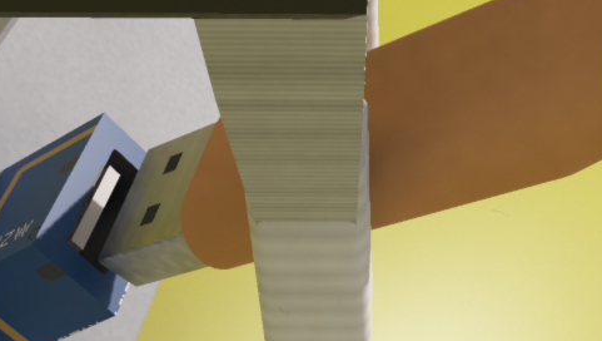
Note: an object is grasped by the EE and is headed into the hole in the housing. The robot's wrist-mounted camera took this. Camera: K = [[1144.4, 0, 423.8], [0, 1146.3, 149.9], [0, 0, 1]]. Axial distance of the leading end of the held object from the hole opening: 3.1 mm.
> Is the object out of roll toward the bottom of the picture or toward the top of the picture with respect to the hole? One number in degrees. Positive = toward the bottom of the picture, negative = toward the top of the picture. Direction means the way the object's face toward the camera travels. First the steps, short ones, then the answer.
Across its tip, its midline runs from (122, 202) to (161, 230)
Matched to the hole, that would run from (123, 200) to (160, 232)
So it's rolled about 7° toward the bottom of the picture
So: 7

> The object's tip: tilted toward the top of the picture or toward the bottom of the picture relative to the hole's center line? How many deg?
up, 4 deg

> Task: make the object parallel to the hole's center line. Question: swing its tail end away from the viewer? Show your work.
If it were straight, the object would be seen about 48° from end-on
It's seen about 37° from end-on
Its tail end leans 48 - 37 = 11° toward the viewer, so its tip points away from the viewer
So: yes

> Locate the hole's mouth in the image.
(109, 209)

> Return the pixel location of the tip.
(142, 216)

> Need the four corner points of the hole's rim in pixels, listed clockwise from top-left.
(114, 147), (149, 180), (105, 276), (65, 241)

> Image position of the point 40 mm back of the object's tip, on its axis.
(500, 93)

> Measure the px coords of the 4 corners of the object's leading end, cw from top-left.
(147, 148), (184, 175), (136, 288), (95, 261)

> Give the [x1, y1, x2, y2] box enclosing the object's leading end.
[95, 148, 184, 288]

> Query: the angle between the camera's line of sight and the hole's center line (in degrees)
47 deg

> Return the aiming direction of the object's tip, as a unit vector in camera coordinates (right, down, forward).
[-0.74, 0.24, 0.63]

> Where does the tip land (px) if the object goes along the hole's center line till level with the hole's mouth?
(117, 228)

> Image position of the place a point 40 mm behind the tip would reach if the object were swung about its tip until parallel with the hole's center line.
(529, 24)

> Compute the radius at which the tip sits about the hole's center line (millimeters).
1.8 mm
